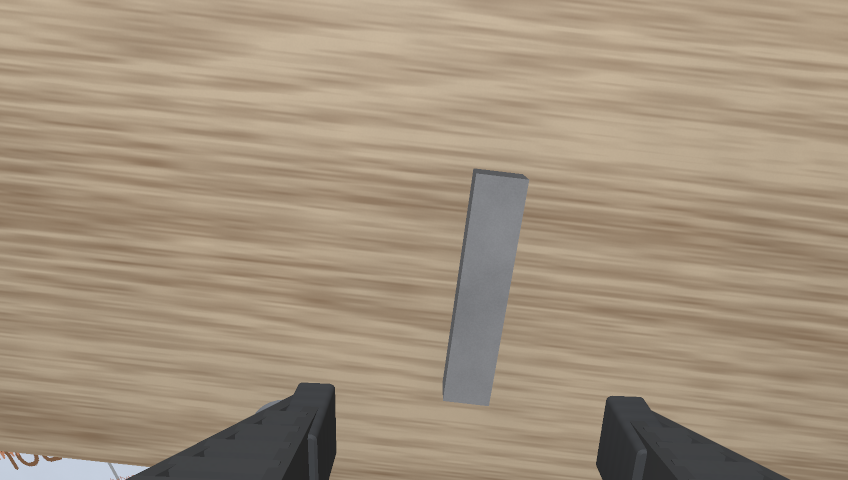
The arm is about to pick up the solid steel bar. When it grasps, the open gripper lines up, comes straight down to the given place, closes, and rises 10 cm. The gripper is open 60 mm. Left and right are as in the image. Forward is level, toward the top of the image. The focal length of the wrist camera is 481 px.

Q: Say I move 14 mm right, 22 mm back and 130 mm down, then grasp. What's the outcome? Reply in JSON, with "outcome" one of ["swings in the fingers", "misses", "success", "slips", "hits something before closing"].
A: {"outcome": "success"}
